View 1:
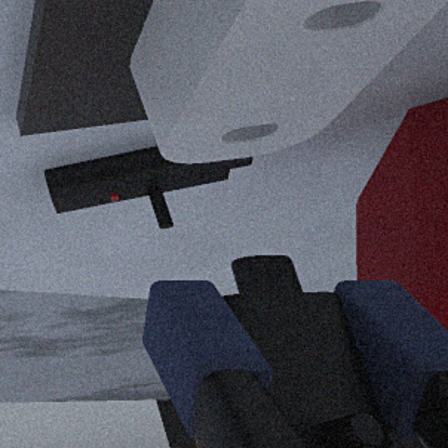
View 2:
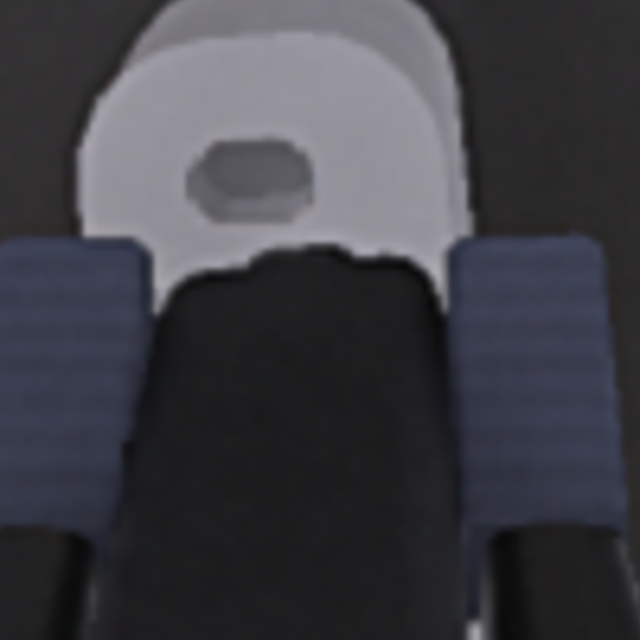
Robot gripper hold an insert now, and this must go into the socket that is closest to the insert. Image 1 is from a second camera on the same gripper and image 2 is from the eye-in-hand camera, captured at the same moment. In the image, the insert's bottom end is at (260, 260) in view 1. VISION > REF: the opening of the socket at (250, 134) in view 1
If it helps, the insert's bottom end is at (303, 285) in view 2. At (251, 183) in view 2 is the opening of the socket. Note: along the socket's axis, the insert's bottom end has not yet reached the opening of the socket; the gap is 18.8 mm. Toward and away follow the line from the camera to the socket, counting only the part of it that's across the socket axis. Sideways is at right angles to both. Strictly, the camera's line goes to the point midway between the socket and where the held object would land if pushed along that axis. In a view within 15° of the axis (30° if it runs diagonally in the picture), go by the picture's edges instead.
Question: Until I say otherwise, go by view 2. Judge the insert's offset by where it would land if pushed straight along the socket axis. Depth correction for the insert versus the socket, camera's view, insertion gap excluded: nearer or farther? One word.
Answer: farther
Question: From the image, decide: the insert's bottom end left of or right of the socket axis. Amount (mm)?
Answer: right, 5 mm
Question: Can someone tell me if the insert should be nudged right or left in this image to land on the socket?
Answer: It should be nudged left.
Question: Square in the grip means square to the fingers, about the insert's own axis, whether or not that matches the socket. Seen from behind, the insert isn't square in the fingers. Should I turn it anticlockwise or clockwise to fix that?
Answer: clockwise
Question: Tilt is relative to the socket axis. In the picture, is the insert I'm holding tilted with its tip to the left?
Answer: Yes
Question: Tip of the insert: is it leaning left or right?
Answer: Left.
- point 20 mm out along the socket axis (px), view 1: (307, 263)
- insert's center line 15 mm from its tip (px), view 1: (297, 376)
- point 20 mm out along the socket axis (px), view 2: (203, 305)
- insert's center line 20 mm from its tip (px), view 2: (292, 450)
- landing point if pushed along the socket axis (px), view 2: (335, 173)
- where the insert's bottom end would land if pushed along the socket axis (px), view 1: (211, 139)
